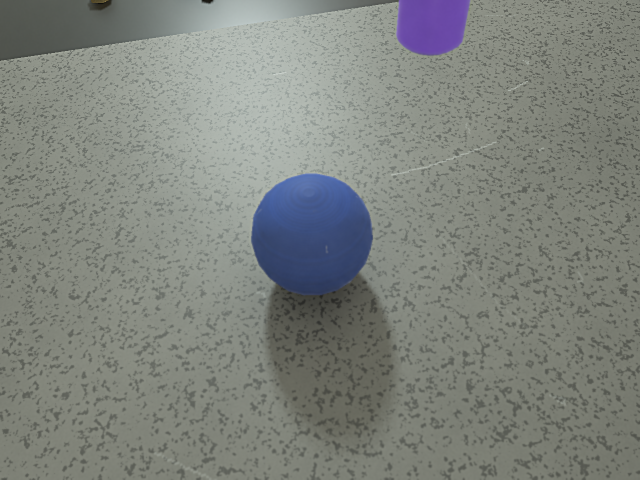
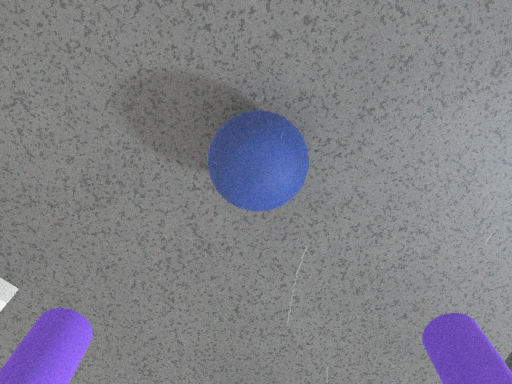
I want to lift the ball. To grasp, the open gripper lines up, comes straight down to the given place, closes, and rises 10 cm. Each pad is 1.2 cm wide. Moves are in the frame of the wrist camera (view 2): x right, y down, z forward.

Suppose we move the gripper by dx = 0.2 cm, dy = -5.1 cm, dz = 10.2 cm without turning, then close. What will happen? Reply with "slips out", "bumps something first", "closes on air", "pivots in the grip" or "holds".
holds

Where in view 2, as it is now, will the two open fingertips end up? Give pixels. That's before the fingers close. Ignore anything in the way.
(184, 145) and (335, 147)

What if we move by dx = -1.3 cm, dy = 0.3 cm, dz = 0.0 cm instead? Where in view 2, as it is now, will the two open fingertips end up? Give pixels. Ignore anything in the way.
(33, 341) and (360, 345)

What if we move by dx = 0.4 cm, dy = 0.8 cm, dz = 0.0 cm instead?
(112, 365) and (440, 369)

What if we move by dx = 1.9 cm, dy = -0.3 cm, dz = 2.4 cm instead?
(197, 288) and (454, 291)

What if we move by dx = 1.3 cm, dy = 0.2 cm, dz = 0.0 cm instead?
(154, 337) and (482, 341)

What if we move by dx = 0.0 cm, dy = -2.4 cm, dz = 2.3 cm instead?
(127, 213) and (386, 216)

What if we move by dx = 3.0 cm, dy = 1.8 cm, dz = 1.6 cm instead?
(234, 376) and (510, 380)
